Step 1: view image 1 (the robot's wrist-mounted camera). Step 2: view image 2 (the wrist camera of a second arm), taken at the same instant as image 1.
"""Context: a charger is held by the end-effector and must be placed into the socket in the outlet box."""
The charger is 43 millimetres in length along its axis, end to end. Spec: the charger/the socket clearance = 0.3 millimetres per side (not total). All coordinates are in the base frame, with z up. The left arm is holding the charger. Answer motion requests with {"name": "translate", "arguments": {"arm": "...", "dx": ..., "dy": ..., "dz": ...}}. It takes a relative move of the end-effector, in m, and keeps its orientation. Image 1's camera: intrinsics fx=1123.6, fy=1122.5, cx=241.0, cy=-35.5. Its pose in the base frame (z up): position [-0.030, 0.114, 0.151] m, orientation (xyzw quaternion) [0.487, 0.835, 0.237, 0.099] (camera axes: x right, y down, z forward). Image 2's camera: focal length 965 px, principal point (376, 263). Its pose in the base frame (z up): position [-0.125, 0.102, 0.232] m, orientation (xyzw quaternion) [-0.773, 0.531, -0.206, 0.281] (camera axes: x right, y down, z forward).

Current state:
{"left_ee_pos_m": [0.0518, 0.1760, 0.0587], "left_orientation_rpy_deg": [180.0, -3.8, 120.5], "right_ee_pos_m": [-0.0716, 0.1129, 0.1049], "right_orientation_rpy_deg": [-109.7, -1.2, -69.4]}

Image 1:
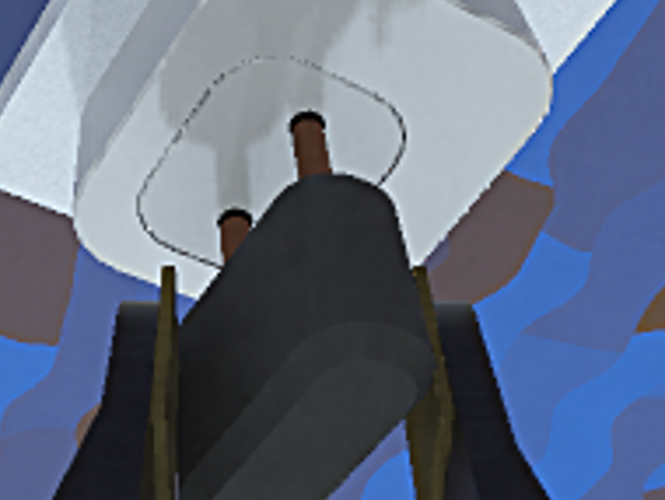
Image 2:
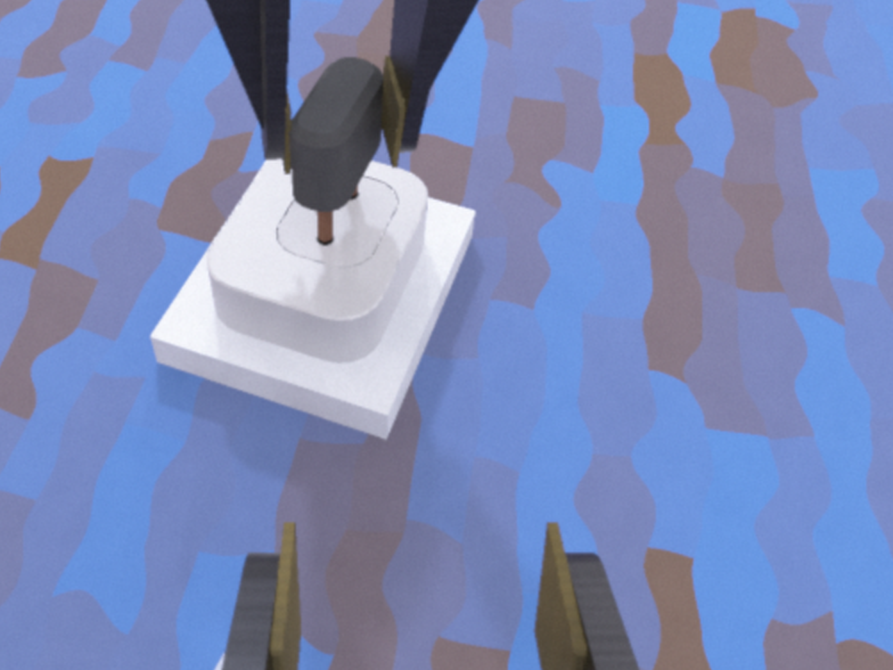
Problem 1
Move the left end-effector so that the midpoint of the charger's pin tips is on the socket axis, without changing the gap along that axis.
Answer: {"name": "translate", "arguments": {"arm": "left", "dx": -0.0003, "dy": -0.0001, "dz": 0.0000}}
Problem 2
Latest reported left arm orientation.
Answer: [180.0, -3.8, 120.5]
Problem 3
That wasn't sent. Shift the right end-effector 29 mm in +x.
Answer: {"name": "translate", "arguments": {"arm": "right", "dx": 0.0290, "dy": 0.0000, "dz": 0.0000}}
